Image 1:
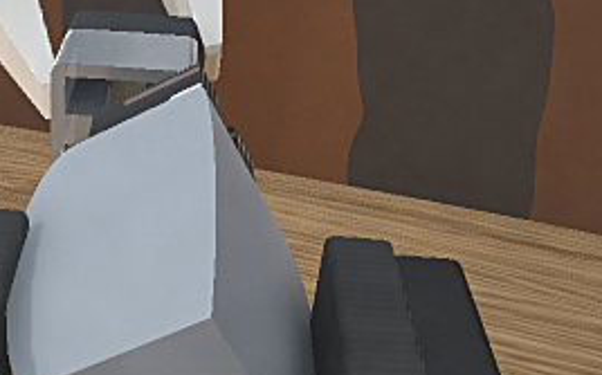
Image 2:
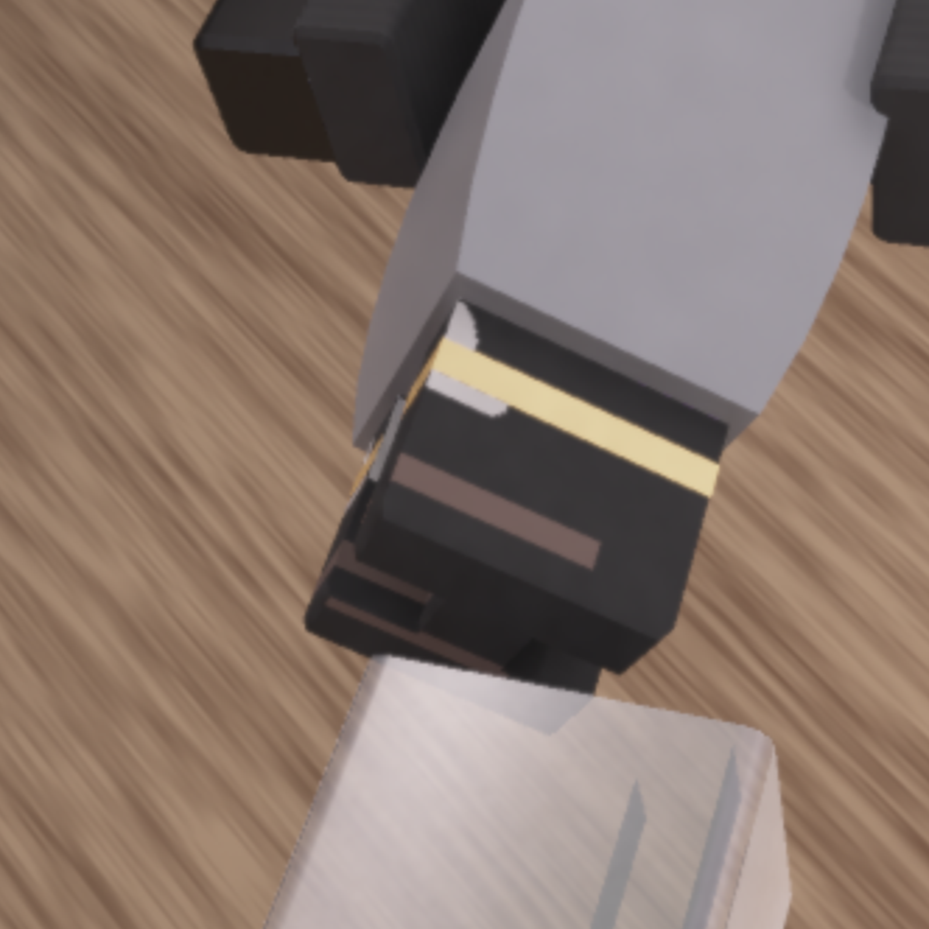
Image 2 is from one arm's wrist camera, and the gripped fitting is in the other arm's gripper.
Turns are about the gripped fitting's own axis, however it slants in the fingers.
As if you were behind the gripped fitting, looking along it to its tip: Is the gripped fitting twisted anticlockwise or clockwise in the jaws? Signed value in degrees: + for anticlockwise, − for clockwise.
31
